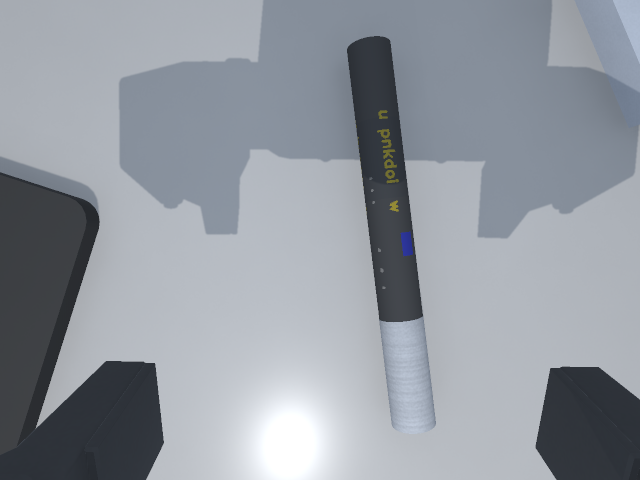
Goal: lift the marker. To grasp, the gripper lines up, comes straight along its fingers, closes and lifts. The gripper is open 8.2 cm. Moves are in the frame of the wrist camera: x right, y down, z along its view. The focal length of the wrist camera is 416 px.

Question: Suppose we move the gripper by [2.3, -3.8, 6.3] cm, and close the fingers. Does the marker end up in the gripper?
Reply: Yes.

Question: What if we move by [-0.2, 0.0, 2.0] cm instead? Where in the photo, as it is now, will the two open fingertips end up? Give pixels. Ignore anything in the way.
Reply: [183, 374] and [495, 378]

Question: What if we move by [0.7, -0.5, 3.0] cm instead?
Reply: [225, 343] and [509, 346]
